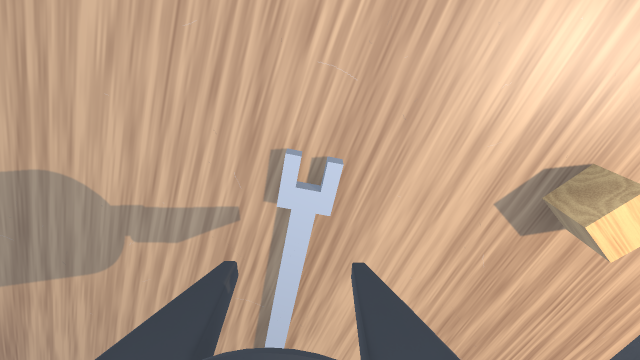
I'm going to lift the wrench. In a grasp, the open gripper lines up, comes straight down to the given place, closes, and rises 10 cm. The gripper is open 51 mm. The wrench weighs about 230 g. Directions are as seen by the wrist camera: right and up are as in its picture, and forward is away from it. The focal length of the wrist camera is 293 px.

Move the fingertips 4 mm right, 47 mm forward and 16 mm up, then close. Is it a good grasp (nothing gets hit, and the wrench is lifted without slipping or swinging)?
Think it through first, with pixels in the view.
Open fingertips: (265, 218) and (349, 219)
Their height above the table: 15 mm
Way in: clear.
Between the pads: nothing. They close 6 mm short of it.
Answer: No
